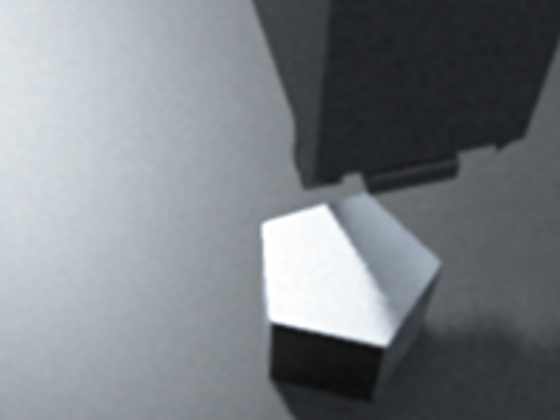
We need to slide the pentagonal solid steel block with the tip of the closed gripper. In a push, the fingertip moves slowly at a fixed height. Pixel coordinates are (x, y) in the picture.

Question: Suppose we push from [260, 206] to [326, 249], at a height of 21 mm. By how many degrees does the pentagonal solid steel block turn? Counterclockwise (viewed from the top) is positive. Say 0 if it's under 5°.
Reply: -7
